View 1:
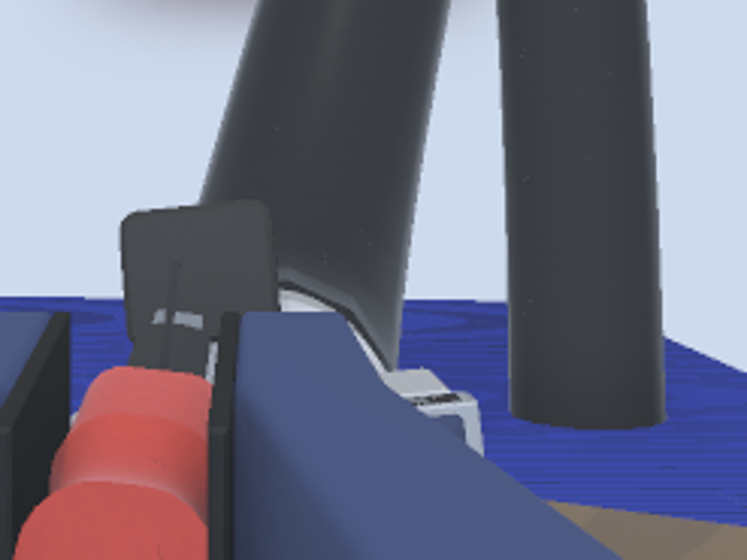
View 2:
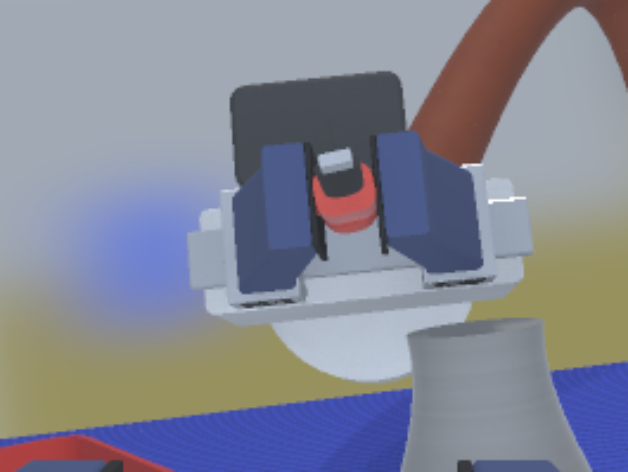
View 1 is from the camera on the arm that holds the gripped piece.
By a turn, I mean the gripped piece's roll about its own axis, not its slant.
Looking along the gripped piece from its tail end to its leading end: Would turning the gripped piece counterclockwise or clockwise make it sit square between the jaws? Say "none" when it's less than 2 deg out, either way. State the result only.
Counterclockwise
